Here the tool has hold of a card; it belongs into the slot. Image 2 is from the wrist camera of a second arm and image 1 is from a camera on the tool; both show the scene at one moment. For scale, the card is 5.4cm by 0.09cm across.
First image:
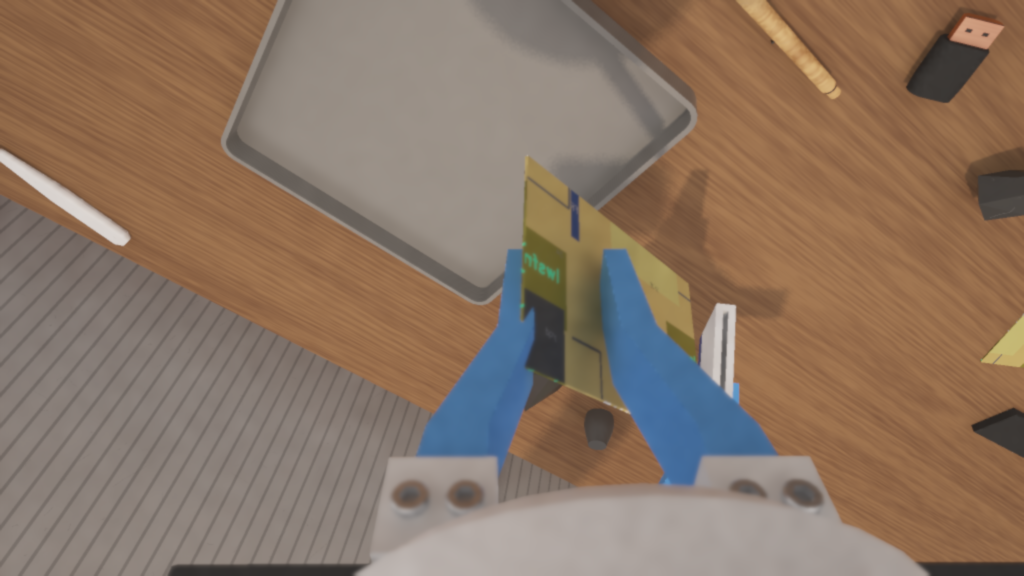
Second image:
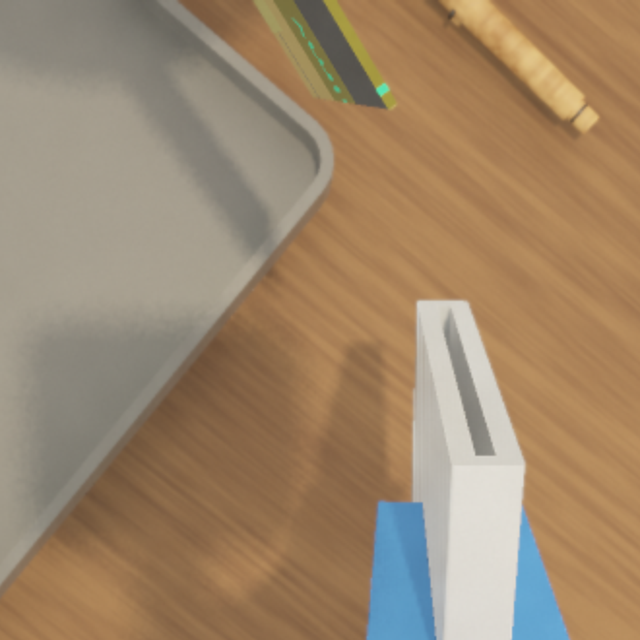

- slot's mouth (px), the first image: [722, 382]
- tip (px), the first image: [695, 359]
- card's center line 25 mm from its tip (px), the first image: [656, 335]
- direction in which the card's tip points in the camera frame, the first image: [0.65, 0.36, 0.67]
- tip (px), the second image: [347, 101]
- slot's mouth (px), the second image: [460, 367]
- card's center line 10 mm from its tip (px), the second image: [294, 13]
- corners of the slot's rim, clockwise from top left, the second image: [436, 306], [450, 306], [495, 453], [475, 453]
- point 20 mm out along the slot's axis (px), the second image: [469, 191]
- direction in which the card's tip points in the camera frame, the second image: [0.54, 0.74, 0.39]
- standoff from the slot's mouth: 29.3 mm
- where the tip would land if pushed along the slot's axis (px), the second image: [346, 370]
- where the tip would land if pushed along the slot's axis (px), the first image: [684, 381]
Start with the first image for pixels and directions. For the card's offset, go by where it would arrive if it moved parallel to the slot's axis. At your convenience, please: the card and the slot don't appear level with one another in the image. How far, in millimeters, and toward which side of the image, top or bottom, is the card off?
Toward the top, 0.8 mm
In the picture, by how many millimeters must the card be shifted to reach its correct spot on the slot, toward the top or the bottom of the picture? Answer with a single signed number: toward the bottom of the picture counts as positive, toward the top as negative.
+0.8 mm
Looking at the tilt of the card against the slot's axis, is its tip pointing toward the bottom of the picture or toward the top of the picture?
down
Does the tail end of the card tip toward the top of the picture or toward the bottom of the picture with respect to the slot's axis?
up
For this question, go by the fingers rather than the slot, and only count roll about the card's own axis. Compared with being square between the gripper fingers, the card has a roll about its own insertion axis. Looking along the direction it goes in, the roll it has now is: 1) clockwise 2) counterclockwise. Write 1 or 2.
1
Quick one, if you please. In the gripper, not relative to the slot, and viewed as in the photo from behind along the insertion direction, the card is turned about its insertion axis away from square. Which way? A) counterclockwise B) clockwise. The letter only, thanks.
B
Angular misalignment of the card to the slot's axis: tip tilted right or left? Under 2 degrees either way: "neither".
right
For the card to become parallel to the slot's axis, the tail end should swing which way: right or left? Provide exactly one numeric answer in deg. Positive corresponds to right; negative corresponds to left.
33
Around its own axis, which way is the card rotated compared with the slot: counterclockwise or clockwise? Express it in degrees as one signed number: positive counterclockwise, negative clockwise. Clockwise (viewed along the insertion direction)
10
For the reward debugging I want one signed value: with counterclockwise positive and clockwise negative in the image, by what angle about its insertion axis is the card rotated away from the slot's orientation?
10°
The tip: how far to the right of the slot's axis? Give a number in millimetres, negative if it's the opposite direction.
-13.4
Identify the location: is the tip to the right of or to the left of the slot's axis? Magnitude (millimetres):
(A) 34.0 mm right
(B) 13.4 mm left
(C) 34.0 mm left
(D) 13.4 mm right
B
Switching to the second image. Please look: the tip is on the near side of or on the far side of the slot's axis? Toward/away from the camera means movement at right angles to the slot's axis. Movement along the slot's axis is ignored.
near side
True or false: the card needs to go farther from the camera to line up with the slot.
True
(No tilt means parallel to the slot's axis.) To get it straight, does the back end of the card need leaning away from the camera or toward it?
Away from the camera
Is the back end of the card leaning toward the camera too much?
Yes
